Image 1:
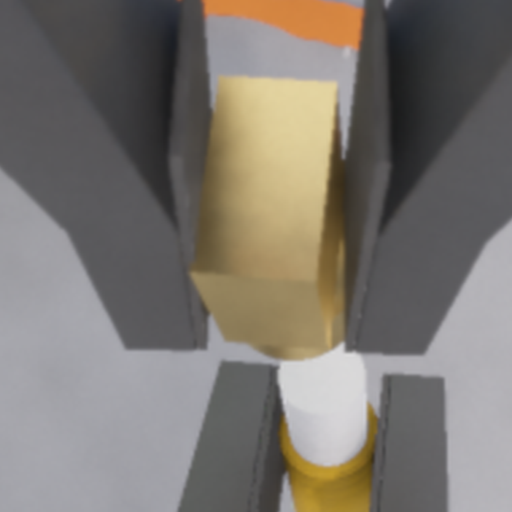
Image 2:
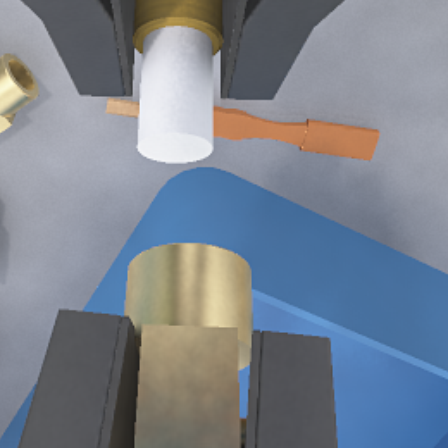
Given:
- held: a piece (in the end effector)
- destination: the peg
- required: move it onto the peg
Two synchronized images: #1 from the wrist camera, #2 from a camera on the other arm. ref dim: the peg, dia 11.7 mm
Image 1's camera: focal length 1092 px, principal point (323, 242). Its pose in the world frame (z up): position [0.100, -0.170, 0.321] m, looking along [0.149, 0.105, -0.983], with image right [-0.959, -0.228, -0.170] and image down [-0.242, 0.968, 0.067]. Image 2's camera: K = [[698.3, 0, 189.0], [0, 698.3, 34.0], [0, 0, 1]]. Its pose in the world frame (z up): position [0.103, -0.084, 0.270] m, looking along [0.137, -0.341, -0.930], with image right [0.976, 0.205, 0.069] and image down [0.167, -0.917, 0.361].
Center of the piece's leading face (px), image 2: (189, 270)
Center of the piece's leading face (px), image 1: (295, 292)
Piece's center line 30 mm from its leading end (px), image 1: (270, 193)
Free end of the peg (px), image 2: (175, 148)
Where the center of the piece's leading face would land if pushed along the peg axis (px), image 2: (191, 155)

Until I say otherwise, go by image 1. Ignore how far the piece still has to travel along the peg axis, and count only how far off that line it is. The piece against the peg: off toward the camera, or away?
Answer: away
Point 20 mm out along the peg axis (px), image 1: (312, 301)
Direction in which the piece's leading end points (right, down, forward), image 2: [0.02, -0.73, 0.69]
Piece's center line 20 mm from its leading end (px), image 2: (186, 425)

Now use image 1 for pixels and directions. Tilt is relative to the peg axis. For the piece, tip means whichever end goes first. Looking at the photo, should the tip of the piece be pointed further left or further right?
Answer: It should be pointed further left.

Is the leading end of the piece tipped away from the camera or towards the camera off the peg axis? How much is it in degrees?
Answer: Away, 11°
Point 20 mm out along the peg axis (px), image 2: (171, 282)
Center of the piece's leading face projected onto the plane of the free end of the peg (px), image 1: (305, 356)
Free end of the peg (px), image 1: (321, 374)

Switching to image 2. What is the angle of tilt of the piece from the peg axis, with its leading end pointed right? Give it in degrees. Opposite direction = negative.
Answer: 1

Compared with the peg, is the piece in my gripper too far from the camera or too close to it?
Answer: It's too far from the camera.

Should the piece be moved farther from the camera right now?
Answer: No
